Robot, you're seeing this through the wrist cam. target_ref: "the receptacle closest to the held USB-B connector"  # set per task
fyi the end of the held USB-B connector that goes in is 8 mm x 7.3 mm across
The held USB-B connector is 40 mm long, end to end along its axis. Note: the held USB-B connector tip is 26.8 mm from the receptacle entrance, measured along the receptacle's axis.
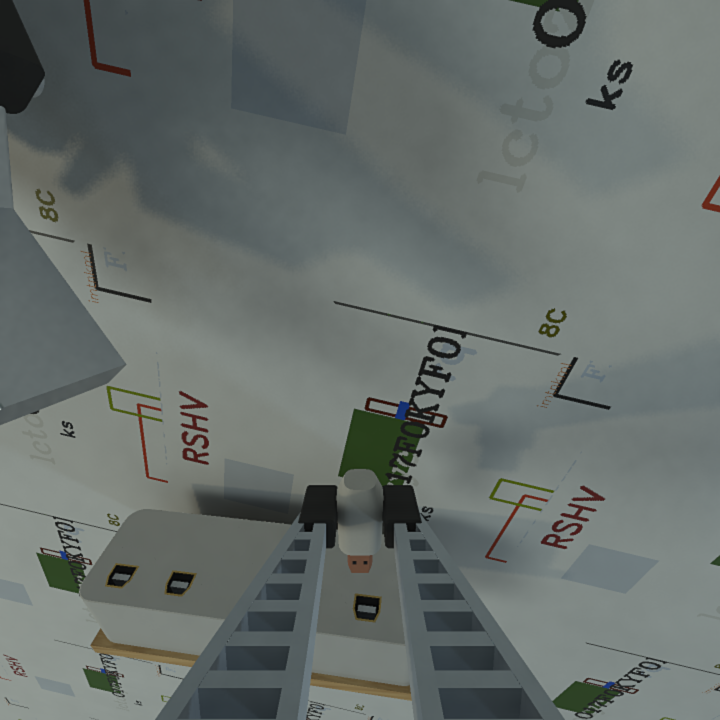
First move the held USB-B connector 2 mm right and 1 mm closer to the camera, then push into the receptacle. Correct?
Not yet. Twist the held USB-B connector 8° clockwise, as seen from its back end. Then make that move, and push it straight in.
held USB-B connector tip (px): (359, 562)
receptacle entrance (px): (366, 607)
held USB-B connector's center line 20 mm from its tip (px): (359, 524)
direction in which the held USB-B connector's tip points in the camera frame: [0.00, 0.84, 0.55]
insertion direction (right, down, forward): [0.01, 0.84, 0.54]
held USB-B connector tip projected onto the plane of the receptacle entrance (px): (360, 605)
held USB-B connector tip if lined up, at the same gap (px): (366, 564)
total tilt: 1°
